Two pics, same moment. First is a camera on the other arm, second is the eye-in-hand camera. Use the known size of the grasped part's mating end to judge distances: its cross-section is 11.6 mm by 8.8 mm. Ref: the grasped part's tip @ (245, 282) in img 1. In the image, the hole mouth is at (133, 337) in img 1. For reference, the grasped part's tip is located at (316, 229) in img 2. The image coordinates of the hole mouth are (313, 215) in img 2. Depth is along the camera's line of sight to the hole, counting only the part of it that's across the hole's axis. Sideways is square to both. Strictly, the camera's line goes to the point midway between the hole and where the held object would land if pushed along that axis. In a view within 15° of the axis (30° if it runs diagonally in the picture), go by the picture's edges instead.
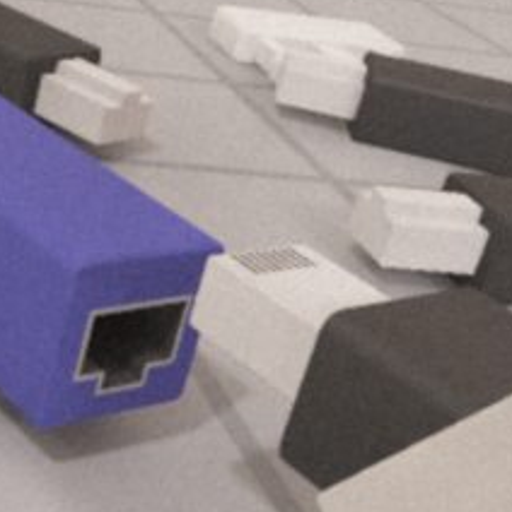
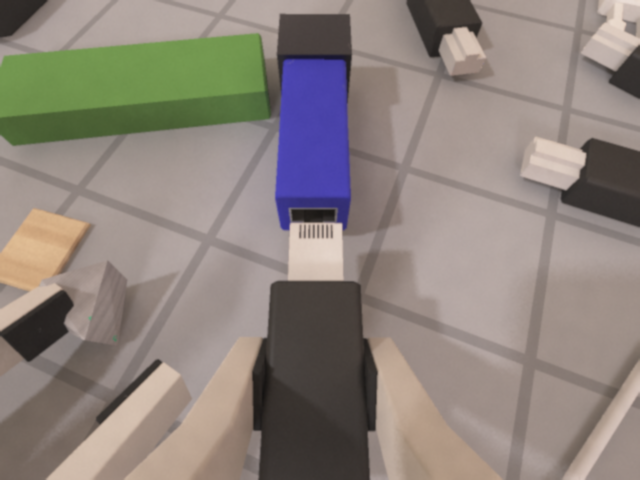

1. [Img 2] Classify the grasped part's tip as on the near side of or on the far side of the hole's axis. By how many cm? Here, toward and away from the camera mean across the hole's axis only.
near side, 1.18 cm
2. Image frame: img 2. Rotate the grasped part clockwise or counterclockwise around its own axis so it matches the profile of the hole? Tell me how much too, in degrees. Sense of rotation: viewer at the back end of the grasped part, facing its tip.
0 degrees
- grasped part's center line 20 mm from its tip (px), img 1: (422, 402)
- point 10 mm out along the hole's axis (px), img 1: (200, 391)
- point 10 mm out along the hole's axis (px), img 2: (313, 248)
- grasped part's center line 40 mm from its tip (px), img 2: (314, 419)
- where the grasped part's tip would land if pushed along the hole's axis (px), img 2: (316, 191)
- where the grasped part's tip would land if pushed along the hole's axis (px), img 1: (169, 230)
